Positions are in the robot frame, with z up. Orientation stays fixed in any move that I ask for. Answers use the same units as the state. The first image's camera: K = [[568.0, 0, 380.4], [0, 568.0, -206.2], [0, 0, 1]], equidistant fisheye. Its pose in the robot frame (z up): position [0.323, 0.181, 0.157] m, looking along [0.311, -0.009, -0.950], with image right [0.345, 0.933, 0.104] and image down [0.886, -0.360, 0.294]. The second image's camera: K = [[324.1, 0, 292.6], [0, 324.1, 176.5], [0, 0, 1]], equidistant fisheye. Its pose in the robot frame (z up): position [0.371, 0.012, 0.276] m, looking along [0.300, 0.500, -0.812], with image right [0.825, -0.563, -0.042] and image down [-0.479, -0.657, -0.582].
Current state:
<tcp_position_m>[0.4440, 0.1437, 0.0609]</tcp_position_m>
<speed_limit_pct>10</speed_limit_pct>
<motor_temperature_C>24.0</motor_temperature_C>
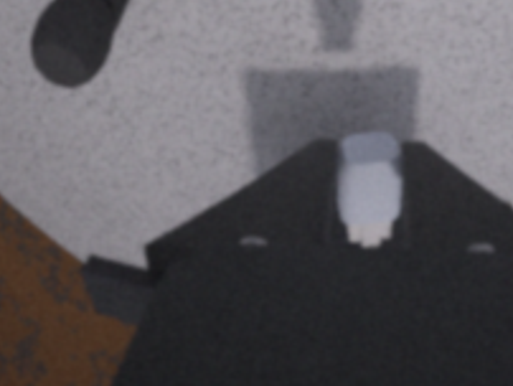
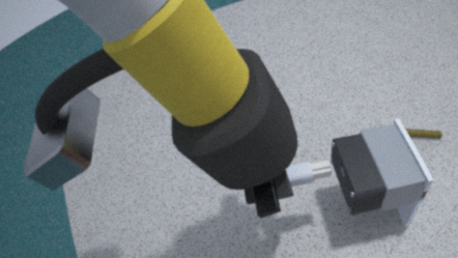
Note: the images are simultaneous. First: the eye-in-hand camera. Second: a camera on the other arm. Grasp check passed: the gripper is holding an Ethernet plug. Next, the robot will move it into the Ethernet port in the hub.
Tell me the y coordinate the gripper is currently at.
0.1437 m
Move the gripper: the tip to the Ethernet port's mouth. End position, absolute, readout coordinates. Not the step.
[0.4530, 0.1375, 0.0561]
